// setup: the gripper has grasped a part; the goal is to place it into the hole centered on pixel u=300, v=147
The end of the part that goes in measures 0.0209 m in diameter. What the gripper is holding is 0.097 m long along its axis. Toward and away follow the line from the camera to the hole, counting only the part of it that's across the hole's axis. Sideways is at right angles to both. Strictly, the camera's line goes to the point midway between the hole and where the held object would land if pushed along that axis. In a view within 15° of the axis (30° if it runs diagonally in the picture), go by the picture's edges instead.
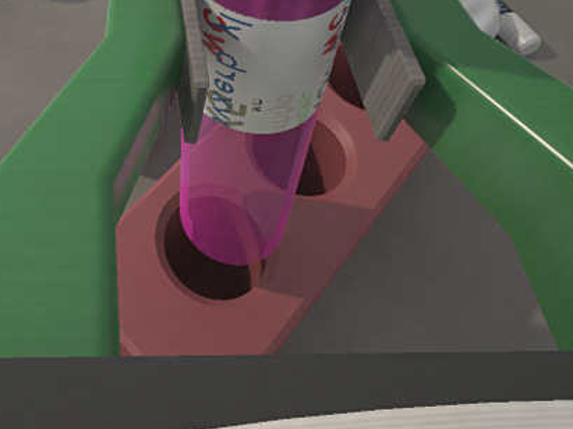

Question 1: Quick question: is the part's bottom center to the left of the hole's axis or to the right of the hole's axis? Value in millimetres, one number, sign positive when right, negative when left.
-8.1

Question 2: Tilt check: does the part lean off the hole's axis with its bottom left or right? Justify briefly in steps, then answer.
Bottom at (231, 213)
50 mm back along its center line: (253, 63)
If it were straight, that would be at (280, 67)
The difference has a component of 26.0 px left
At about 7.06 px/mm, that's 26.0 / 7.06 = 3.7 mm
Its rear end leans asin(3.7 / 50) = 4° that way, so its bottom points right
Answer: Right

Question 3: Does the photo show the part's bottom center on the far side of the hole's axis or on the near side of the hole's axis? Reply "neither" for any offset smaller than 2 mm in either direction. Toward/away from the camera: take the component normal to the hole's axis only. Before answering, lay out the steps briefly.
Bottom at (231, 213), hole at (300, 147)
Gap along the axis ≈ 7.9 mm
Pushed straight in, it lands at (226, 229)
Its miss has a component of 106.6 px to the near side
Scale that way ≈ 4.04 px/mm
Offset = 106.6 / 4.04 = 26.4 mm
Answer: Near side
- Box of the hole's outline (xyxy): [253, 107, 348, 192]
